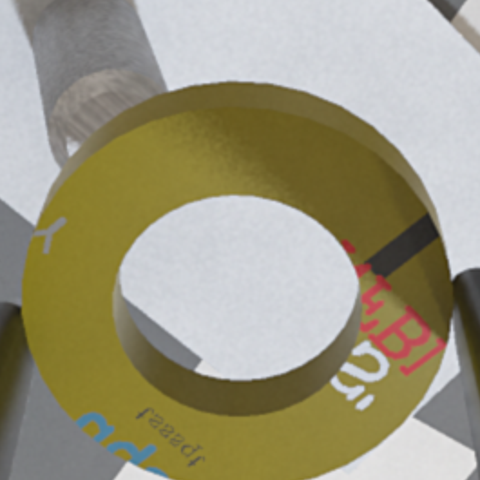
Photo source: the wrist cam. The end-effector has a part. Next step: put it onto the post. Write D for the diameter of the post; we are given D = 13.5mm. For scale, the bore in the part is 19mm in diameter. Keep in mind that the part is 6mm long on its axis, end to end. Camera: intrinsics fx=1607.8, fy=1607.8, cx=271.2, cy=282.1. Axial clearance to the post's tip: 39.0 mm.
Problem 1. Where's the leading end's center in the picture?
(239, 276)
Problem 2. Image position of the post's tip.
(116, 138)
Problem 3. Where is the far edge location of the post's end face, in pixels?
(131, 181)
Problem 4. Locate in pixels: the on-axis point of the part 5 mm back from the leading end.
(237, 305)
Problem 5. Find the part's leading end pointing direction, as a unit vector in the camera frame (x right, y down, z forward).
[0.01, -0.45, 0.89]
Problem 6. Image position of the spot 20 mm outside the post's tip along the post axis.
(138, 217)
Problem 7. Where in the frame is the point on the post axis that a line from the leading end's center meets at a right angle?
(165, 312)
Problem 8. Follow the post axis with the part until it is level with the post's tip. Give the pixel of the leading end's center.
(174, 109)
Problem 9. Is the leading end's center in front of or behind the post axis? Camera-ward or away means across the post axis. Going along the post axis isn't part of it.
in front
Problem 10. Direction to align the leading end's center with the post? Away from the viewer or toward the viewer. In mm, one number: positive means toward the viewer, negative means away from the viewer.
-1.0
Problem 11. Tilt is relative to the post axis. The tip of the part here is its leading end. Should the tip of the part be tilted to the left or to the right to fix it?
The tip should be tilted to the left.
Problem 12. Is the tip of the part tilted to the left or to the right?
The tip is tilted to the right.
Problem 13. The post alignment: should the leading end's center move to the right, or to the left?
left
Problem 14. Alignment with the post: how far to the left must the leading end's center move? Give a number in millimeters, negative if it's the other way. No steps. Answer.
+6.5
